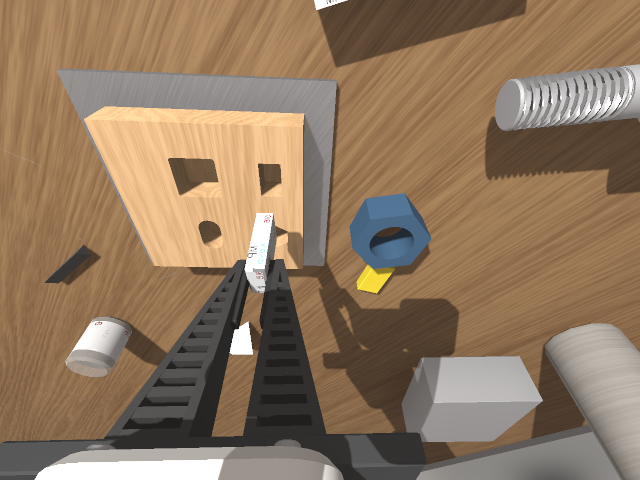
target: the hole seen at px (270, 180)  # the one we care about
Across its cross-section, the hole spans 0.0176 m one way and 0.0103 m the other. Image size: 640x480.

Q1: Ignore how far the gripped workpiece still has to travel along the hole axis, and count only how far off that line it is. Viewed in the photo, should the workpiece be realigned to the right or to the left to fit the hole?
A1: Left
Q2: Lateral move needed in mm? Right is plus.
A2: -2.7 mm
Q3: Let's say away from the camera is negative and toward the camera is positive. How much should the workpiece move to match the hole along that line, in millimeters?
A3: +12.8 mm
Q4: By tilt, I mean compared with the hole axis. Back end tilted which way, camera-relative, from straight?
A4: Away from the camera.
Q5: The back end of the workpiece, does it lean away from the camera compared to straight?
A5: Yes
